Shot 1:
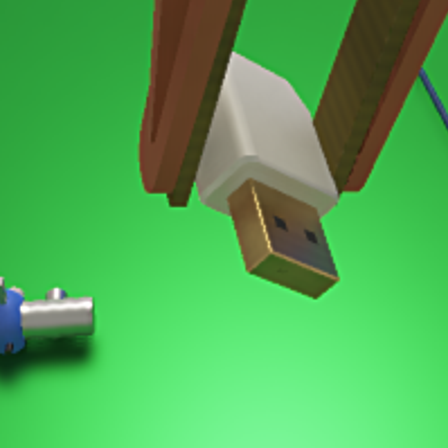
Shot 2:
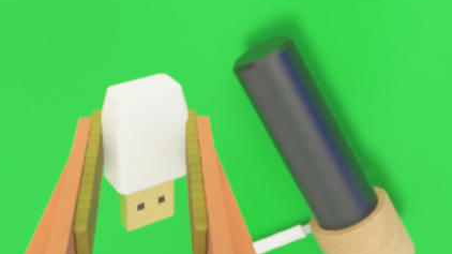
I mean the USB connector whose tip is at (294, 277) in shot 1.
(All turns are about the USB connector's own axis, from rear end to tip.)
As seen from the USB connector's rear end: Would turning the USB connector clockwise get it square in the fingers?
yes
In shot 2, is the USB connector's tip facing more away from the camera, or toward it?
away
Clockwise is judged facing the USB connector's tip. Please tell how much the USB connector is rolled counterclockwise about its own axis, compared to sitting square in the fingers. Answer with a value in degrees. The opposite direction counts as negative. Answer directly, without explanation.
-29
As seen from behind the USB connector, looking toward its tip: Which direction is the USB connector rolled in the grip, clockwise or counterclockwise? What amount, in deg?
counterclockwise, 29°
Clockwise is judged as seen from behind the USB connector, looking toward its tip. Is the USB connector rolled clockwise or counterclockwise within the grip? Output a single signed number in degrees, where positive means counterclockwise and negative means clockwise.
29
